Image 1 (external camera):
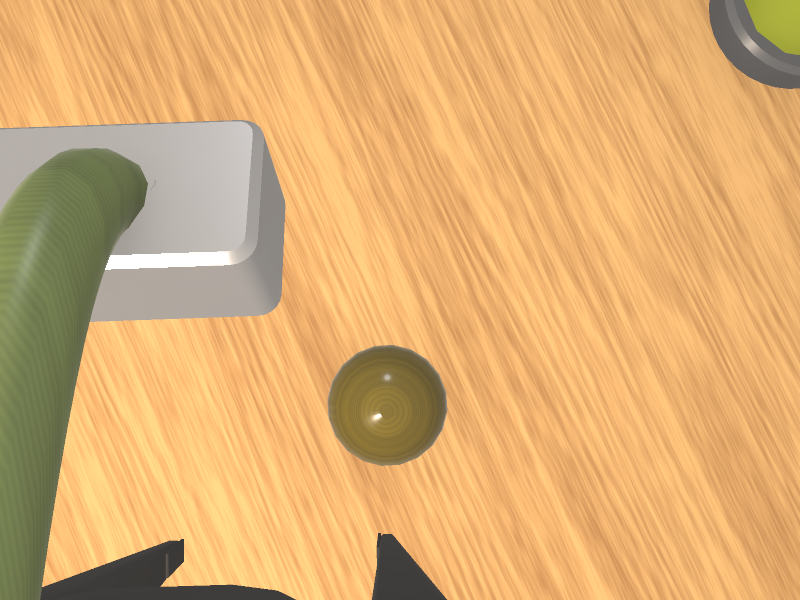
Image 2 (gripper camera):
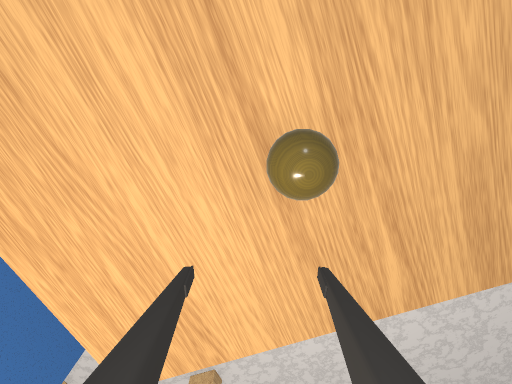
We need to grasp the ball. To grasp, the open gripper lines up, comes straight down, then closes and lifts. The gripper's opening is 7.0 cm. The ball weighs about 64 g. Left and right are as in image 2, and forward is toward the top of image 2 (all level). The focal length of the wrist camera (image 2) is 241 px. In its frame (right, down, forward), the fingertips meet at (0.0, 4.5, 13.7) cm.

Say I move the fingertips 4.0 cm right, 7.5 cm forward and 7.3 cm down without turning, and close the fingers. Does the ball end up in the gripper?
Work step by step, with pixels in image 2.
Open fingertips: (263, 123) and (358, 123)
Their height above the table: 4.1 cm
Way in: clear.
Between the pads: nothing. They close 0.4 cm to the side of it.
Answer: No.
